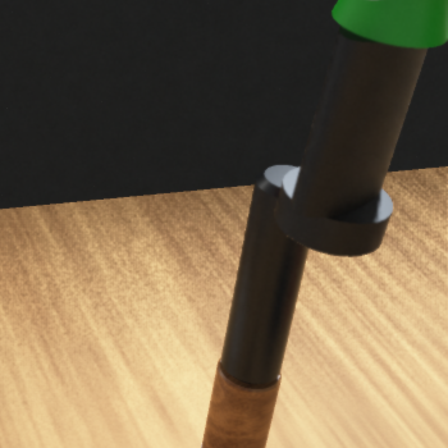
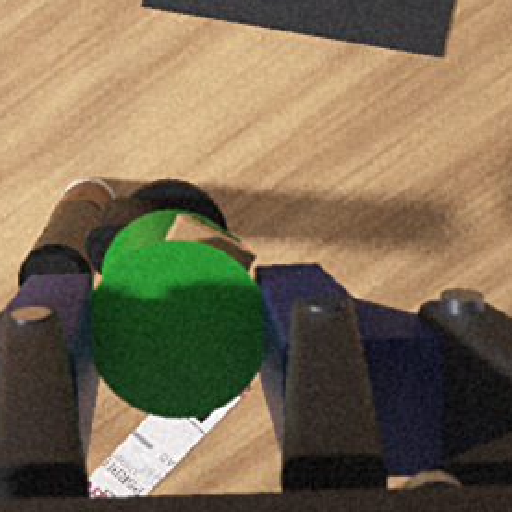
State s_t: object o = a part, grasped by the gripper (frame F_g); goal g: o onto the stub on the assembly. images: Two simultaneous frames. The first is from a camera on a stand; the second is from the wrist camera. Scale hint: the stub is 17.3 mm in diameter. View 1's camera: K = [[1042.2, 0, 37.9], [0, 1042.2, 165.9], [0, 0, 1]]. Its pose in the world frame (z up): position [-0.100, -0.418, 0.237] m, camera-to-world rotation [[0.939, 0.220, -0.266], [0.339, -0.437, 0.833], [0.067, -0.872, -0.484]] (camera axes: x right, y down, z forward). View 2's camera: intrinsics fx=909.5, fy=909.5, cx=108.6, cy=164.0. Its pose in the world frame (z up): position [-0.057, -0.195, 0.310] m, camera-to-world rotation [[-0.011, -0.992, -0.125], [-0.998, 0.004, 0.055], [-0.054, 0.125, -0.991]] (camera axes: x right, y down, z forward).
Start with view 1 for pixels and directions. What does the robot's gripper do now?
Swing the part's back end 3° left, pivoting on its leading end. Move the part 11 mm left and 26 mm to the far side. Then slide it straight on.
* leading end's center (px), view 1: x=327, y=226
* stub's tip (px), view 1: x=290, y=177
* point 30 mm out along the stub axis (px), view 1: x=312, y=71
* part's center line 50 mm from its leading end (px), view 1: x=387, y=29
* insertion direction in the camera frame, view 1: [-0.07, 0.87, 0.48]
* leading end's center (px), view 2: x=169, y=235
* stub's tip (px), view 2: x=54, y=282
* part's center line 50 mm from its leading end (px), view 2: x=172, y=280
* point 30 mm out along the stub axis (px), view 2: x=37, y=321
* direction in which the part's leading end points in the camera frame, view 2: [0.05, -0.07, 1.00]
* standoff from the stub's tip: 3 mm
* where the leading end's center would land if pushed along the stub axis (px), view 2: x=169, y=232
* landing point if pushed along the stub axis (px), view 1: x=324, y=237
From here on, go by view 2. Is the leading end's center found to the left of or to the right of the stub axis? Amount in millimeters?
right, 26 mm
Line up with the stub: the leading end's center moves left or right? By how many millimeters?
left, 26 mm
